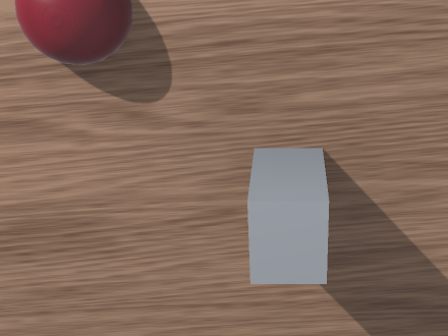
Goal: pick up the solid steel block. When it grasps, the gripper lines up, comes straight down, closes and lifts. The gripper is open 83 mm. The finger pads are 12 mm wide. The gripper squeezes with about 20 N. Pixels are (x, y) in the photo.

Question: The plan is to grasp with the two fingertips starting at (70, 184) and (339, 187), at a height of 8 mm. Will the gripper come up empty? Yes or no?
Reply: No
